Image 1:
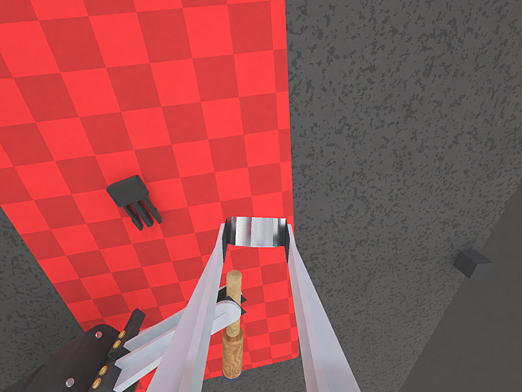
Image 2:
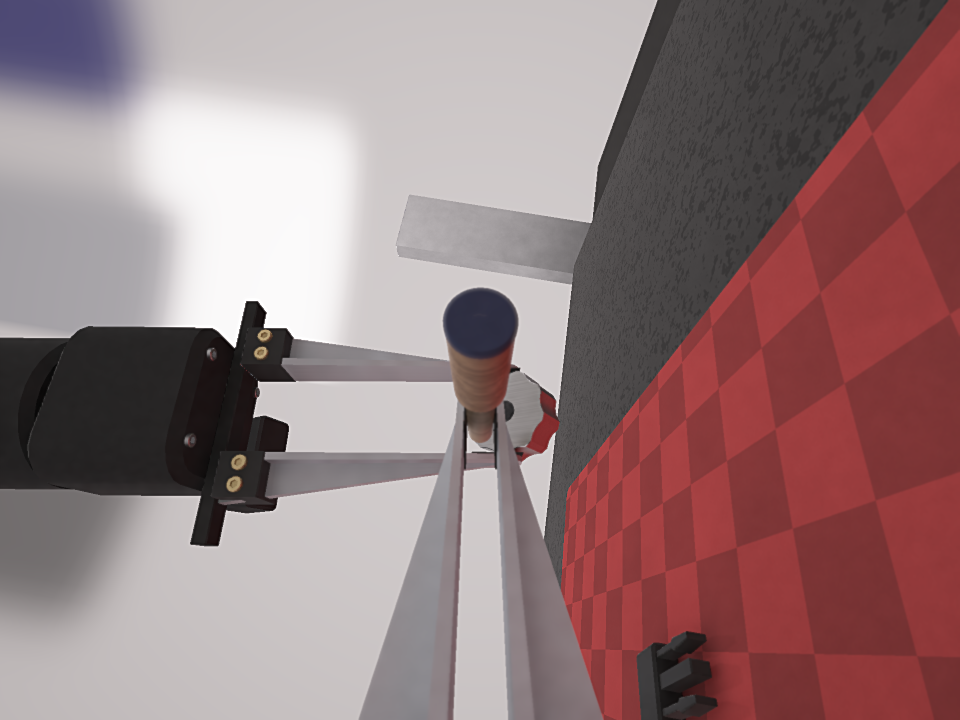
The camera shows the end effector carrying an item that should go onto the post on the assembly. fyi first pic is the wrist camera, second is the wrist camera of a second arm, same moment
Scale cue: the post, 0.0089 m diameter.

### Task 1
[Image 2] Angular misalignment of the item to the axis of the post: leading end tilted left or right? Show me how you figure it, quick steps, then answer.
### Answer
Leading end at (504, 411)
10 mm back along its center line: (515, 417)
If it were straight, that would be at (503, 417)
The difference has a component of 11.9 px right
At about 2.35 px/mm, that's 11.9 / 2.35 = 5.1 mm
Its rear end leans asin(5.1 / 10) = 31° that way, so its leading end points left
Final answer: Left
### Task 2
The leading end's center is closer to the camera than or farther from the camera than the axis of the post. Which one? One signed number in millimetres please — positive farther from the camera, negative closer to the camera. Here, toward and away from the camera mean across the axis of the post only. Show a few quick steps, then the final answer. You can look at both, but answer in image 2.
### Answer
Image 2: leading end at (504, 411), post at (480, 432)
Image 1: leading end at (255, 244), post at (234, 272)
Let g be the gap along the axis, d the offset away from image 2's camera, and s the offset to the right in image 2
s ≈ 8.5 mm
In image 2 it looks -8.4 mm out along the axis: 0.23 g - 0.97 d + 0.1 s = -8.4
In image 1 it looks 16.4 mm out along the axis: 0.75 g + 0.02 d + 0.66 s = 16.4
Solving: g = 14.0 mm, d = 12.9 mm
Final answer: 12.9
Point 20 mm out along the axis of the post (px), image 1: (234, 244)
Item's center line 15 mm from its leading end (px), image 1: (256, 218)
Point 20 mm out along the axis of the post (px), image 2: (480, 443)
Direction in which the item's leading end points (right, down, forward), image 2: [-0.51, -0.33, -0.80]
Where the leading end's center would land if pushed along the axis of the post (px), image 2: (505, 401)
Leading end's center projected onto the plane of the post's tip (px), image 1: (254, 262)
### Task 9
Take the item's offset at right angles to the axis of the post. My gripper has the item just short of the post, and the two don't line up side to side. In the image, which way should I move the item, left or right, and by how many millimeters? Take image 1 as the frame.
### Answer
Left, 12.1 mm
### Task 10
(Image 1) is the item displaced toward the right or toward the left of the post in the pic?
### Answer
toward the right
